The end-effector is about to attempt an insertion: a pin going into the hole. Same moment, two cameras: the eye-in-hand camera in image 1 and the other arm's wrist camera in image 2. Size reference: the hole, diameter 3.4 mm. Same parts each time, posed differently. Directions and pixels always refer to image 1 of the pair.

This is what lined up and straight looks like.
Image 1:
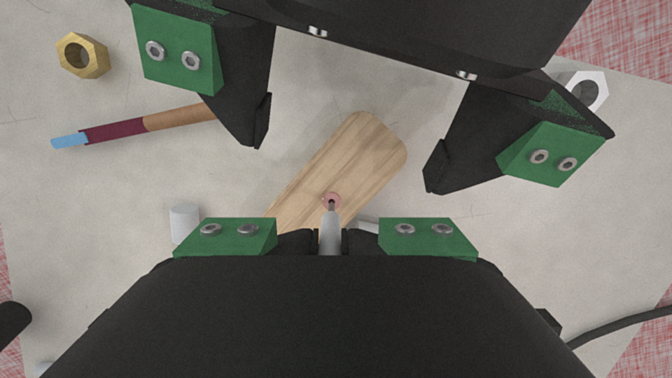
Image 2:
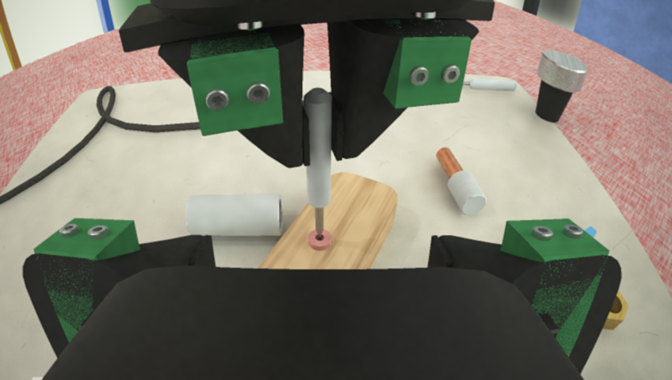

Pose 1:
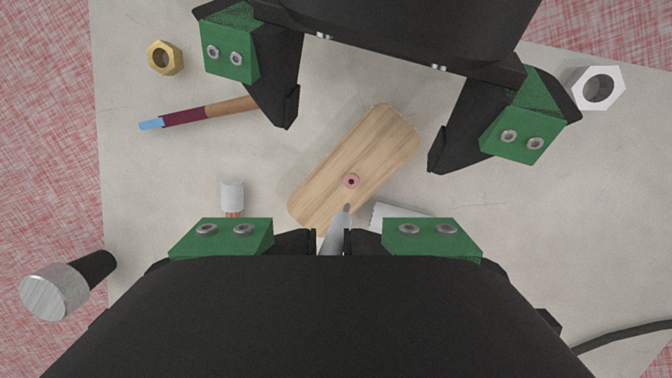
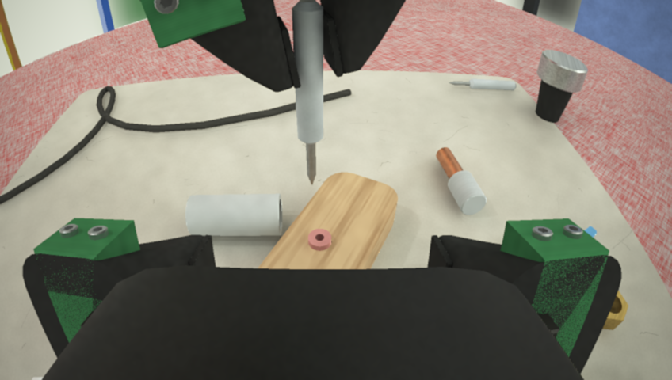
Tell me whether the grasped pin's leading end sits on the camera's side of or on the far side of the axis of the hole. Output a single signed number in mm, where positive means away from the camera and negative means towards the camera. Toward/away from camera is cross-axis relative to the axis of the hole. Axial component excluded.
2

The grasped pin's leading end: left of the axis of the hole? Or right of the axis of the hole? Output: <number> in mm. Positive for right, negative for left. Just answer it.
2

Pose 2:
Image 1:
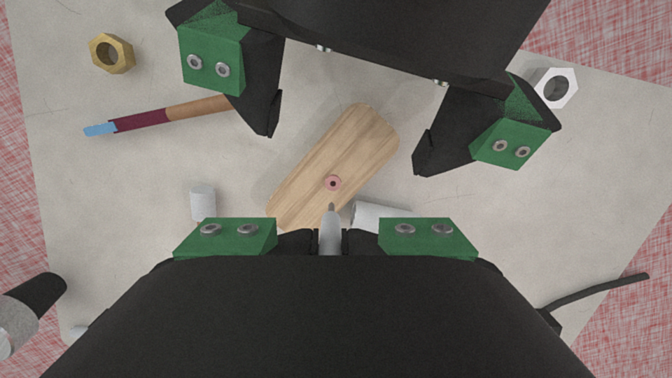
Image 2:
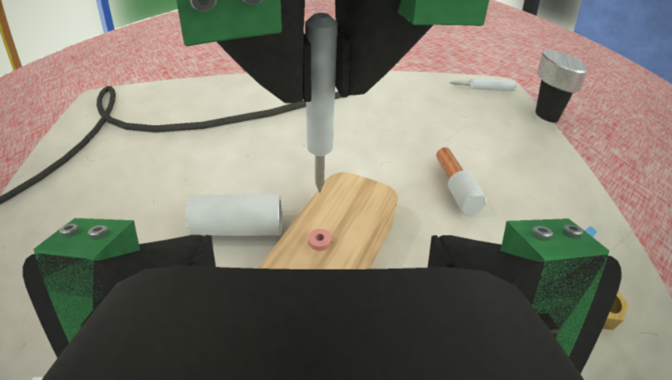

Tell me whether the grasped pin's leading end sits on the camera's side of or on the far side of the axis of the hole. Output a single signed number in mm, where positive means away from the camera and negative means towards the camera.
1

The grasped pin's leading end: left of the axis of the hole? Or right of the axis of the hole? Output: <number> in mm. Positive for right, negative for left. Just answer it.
0

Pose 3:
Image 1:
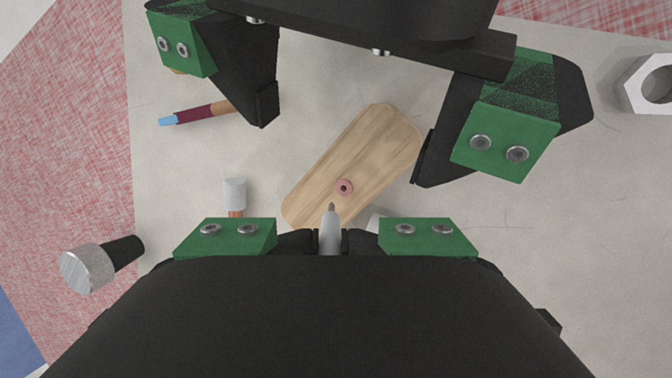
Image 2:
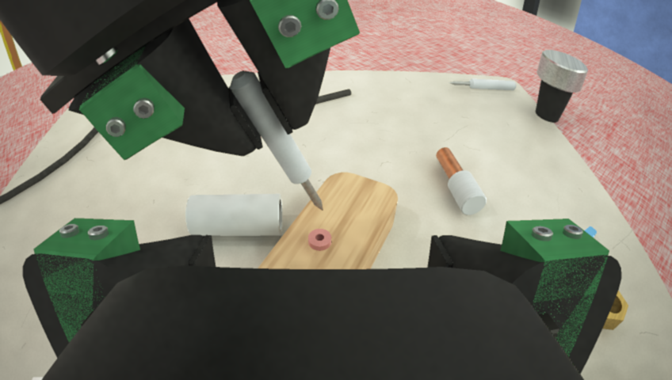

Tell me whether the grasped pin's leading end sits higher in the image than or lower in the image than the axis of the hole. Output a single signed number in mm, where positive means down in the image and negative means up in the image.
4

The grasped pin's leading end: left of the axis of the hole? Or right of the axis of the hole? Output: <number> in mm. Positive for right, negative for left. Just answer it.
-2

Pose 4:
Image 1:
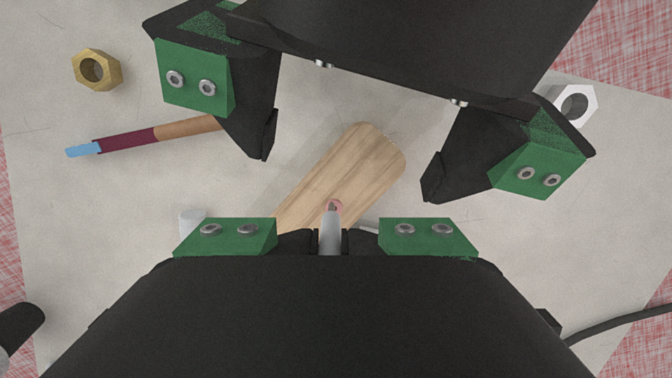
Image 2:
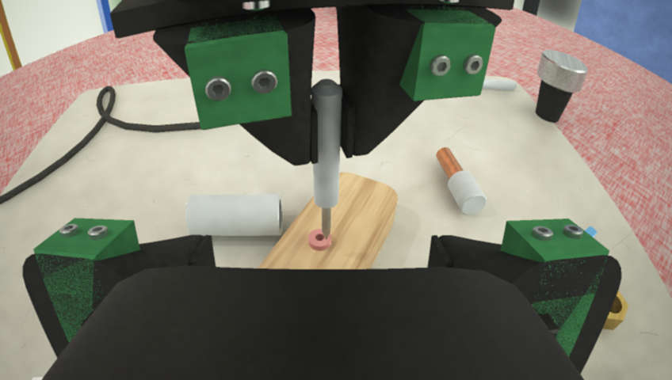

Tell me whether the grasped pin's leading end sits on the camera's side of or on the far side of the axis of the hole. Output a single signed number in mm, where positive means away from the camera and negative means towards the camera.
-6

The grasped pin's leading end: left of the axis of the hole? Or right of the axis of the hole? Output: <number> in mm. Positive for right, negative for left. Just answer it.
-1
